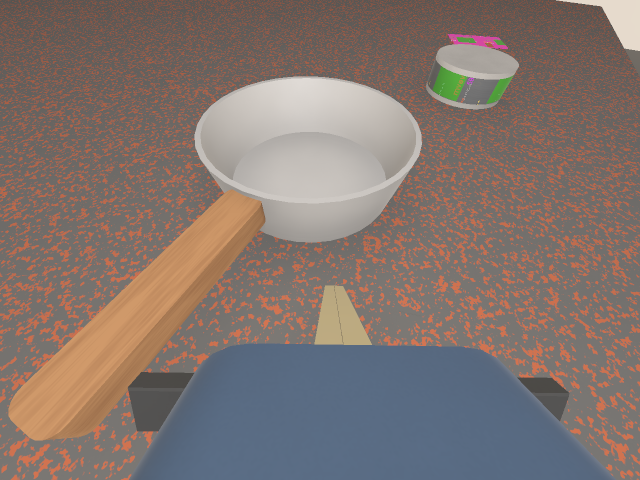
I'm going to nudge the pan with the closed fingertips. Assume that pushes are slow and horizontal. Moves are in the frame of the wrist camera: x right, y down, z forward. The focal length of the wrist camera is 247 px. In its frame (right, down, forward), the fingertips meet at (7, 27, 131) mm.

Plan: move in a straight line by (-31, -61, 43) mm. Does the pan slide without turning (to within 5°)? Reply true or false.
false

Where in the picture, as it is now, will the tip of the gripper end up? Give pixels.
(286, 192)

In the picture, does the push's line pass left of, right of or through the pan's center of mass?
Left of it
